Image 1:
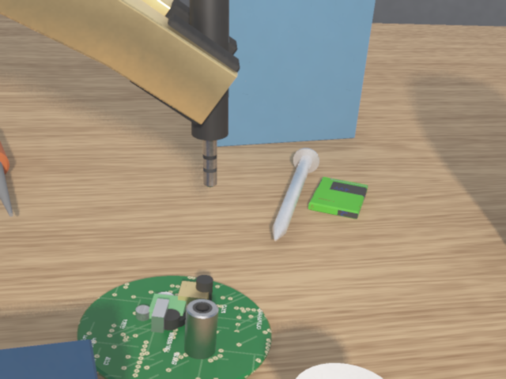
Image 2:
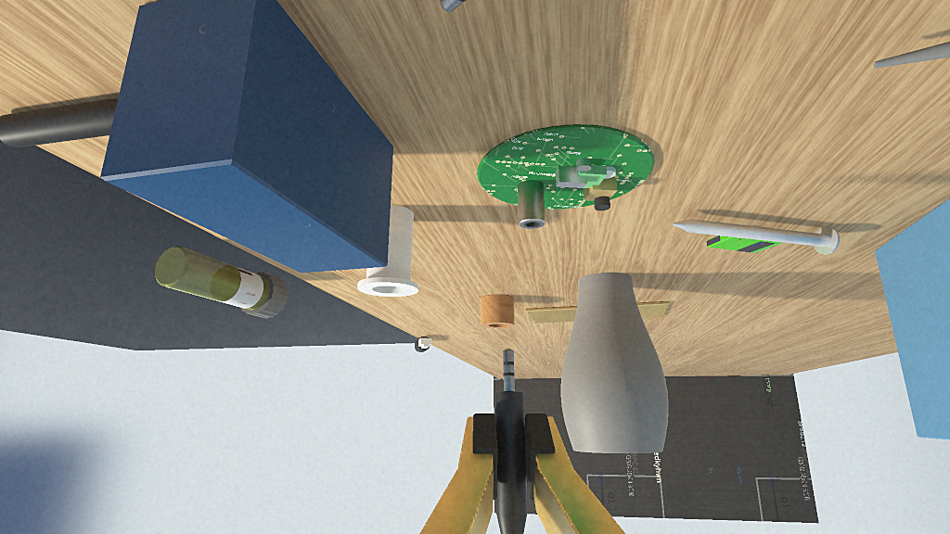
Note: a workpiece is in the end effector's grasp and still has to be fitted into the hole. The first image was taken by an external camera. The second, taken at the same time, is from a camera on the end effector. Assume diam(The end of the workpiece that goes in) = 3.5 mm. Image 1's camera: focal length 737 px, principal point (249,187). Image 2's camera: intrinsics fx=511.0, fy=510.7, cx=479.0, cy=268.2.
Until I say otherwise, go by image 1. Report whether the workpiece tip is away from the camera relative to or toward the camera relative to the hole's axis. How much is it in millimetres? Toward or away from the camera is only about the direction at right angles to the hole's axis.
toward, 9.1 mm

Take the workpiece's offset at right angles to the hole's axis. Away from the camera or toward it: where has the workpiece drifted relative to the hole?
Toward it

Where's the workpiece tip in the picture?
(210,185)

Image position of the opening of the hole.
(202,307)

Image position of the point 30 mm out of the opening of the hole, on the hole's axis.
(208,216)

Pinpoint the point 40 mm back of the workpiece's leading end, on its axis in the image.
(209,28)

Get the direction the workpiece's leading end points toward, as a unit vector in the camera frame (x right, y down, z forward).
[-0.02, 0.90, 0.43]

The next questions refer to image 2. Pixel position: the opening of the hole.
(531,224)

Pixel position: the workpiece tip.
(508,349)

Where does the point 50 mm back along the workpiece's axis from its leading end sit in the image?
(511,518)

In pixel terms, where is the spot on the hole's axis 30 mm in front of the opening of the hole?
(534,308)

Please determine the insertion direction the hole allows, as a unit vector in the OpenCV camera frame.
[0.00, -0.96, 0.28]

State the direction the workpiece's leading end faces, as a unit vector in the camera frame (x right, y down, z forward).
[0.00, -0.94, 0.34]

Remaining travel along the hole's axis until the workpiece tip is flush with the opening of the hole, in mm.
43.8 mm

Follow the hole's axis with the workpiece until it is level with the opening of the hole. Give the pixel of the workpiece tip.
(506,224)

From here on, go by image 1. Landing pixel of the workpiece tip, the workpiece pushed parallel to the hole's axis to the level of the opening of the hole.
(201,326)
